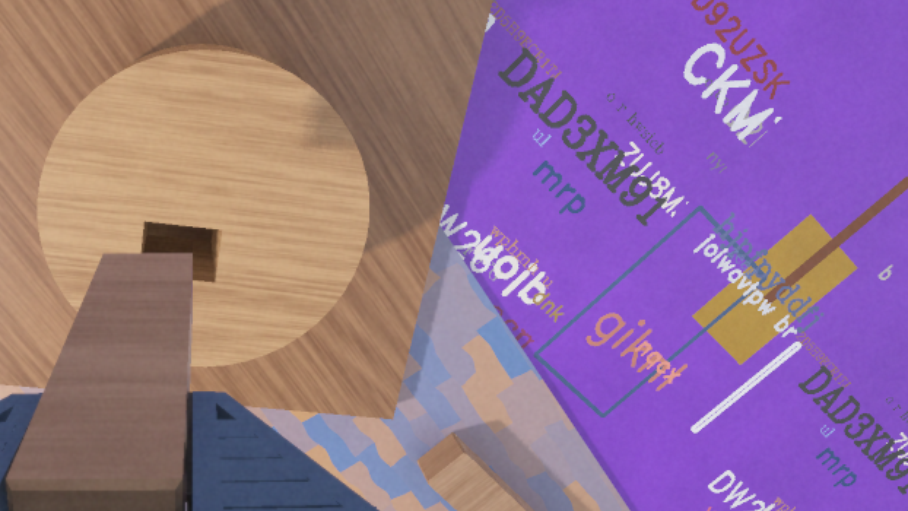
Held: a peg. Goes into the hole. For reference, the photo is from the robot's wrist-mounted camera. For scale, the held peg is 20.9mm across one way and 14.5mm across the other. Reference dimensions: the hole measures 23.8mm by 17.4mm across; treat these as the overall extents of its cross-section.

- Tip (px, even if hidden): (149, 280)
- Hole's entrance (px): (180, 252)
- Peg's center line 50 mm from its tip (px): (122, 407)
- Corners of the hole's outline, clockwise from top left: (144, 221), (222, 229), (215, 282), (138, 274)
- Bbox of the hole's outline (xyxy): [138, 221, 222, 282]
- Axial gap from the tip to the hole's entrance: 41.0 mm
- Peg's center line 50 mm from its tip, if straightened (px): (128, 408)
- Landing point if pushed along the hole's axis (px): (157, 224)
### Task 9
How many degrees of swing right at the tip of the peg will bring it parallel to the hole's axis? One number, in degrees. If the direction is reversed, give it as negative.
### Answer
-1
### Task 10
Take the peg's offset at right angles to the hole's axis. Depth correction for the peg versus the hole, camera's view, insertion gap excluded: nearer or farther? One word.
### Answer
farther
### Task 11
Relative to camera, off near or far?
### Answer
Near
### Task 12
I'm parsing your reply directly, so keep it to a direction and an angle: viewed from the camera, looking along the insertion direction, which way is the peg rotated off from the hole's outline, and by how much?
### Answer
counterclockwise 7°
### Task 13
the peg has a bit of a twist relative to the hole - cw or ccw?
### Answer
ccw
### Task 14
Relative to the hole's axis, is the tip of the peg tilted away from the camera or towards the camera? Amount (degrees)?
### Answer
0 deg
